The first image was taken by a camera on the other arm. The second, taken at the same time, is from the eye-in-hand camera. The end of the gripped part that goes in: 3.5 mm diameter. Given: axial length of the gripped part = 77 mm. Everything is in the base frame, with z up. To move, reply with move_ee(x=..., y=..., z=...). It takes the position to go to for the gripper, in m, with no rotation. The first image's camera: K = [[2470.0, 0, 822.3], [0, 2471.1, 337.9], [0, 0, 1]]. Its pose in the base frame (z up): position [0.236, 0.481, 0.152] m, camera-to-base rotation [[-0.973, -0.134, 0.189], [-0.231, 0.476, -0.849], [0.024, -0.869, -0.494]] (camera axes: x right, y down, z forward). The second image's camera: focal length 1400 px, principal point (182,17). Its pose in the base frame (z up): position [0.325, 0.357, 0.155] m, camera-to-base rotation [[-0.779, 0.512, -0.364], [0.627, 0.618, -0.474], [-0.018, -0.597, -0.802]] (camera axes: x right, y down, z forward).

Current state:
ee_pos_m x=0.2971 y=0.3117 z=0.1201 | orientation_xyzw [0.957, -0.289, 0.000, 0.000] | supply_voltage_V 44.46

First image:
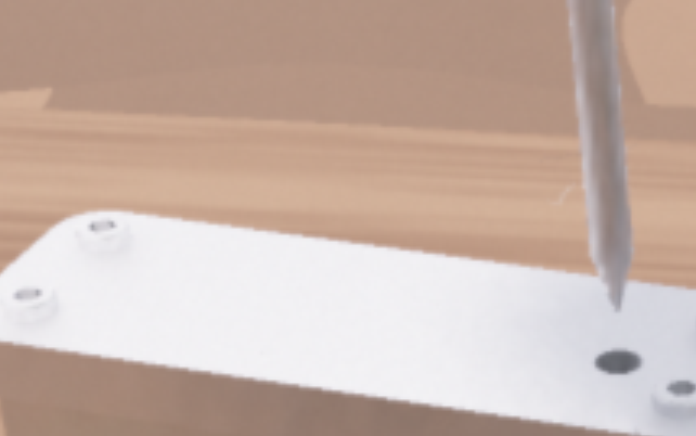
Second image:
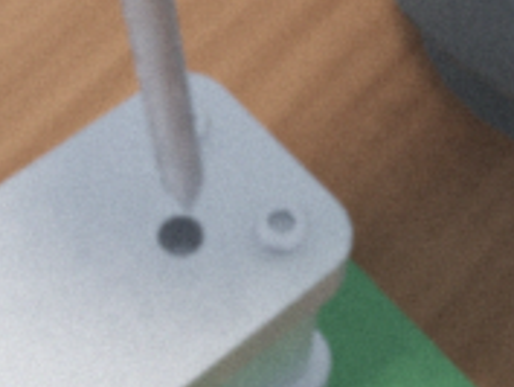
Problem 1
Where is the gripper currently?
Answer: x=0.2971 y=0.3117 z=0.1201

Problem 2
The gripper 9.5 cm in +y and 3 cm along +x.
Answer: move_ee(x=0.3271, y=0.4067, z=0.1201)

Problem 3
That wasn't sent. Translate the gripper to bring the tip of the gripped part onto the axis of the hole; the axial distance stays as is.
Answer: move_ee(x=0.2974, y=0.3108, z=0.1201)

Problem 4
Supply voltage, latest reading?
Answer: 44.46 V
